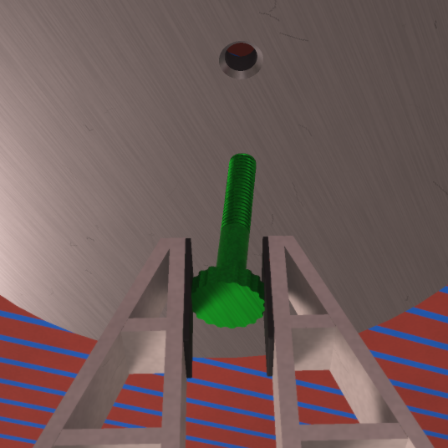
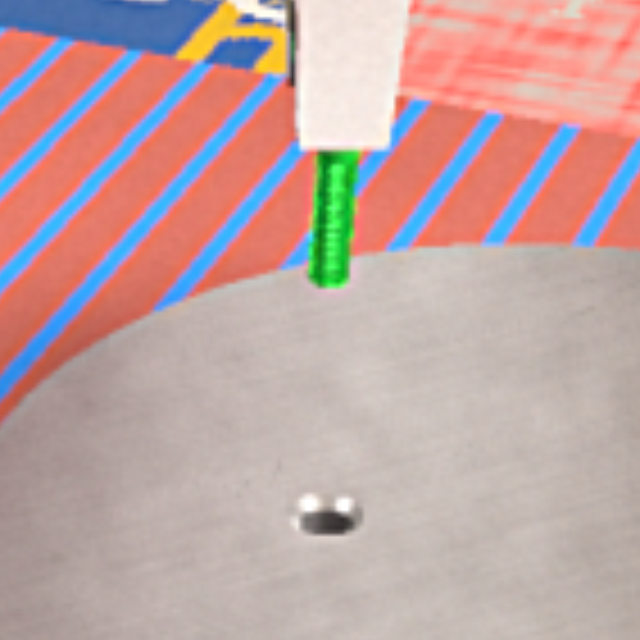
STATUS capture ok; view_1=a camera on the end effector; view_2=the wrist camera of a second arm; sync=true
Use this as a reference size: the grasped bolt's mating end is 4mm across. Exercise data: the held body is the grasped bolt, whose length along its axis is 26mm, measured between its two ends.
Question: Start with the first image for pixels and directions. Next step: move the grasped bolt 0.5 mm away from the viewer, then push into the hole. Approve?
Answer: Not yet. Swing the grasped bolt's rear end 6.0 deg to the right, pivoting on its tip. Then make that move, and push it straight in.
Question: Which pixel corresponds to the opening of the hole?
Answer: (241,60)
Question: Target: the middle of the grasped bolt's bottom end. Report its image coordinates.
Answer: (242,162)
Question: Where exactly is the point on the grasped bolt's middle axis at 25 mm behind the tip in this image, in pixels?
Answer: (227,301)
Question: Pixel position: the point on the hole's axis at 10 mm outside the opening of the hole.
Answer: (242,98)
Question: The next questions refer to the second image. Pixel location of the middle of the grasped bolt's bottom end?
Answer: (328,277)
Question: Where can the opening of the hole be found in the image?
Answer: (326,515)
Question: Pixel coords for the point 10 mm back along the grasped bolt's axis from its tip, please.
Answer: (335,185)
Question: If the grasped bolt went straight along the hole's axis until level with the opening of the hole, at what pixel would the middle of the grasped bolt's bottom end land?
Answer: (320,517)
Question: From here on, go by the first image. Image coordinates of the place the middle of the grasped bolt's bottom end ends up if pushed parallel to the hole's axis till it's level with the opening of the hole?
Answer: (238,57)
